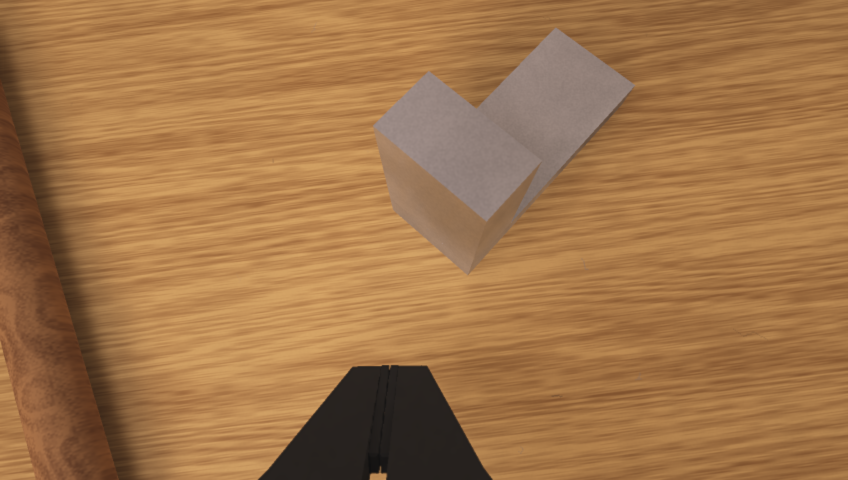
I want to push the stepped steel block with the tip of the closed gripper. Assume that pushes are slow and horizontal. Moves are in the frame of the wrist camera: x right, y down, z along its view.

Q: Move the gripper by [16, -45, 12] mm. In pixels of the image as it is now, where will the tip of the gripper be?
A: [455, 185]

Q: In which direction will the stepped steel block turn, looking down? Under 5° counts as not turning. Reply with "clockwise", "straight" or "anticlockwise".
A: straight

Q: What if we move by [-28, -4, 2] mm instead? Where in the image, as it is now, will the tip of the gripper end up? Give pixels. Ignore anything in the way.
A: [275, 355]

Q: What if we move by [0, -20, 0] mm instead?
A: [390, 288]

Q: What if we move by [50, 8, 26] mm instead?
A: [571, 377]

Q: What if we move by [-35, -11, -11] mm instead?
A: [222, 335]

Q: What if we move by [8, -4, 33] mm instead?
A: [424, 331]

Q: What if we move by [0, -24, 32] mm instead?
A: [397, 264]
